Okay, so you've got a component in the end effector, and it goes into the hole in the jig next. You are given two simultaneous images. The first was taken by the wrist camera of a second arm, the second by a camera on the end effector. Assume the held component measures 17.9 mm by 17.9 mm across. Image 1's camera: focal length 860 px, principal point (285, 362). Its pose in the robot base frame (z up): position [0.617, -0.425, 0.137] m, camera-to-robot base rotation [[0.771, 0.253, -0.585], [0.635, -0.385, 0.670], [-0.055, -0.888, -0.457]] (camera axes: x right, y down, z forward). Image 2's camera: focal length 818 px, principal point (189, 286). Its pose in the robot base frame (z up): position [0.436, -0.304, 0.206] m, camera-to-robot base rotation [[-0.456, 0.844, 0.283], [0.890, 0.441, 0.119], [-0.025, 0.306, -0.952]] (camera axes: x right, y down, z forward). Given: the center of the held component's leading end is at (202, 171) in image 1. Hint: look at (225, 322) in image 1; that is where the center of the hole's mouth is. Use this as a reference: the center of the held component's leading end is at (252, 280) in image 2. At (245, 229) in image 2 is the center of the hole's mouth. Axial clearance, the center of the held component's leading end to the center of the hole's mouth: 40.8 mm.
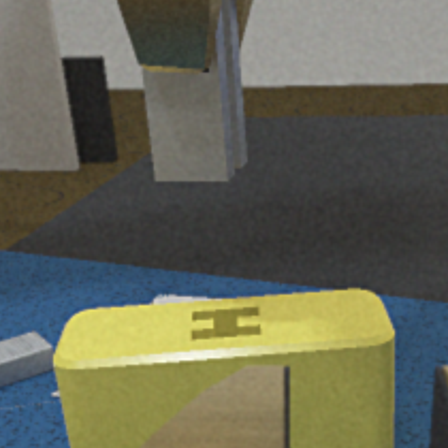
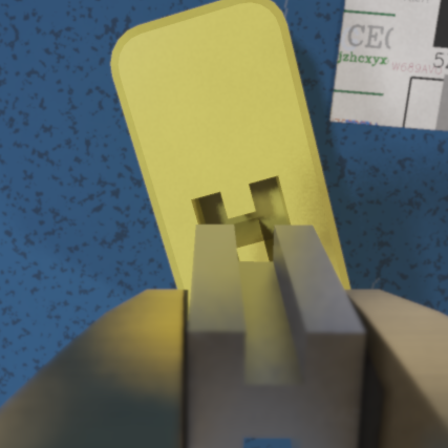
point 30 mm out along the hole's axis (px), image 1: (215, 213)
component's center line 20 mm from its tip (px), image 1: (194, 86)
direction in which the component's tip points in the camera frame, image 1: [0.05, 0.89, 0.46]
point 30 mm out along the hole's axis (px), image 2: (253, 272)
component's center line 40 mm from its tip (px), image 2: (270, 391)
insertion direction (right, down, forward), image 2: [0.02, -0.31, 0.95]
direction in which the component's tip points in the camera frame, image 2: [0.03, -0.31, 0.95]
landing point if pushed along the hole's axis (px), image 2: (242, 220)
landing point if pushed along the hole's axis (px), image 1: (217, 323)
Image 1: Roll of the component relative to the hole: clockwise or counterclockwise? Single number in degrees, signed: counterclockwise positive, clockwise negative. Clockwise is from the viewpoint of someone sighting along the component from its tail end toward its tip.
-16
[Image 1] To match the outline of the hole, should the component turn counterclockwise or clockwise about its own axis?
counterclockwise
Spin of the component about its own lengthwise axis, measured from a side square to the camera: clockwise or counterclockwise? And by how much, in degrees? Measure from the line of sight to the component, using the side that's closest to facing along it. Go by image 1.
clockwise, 19°
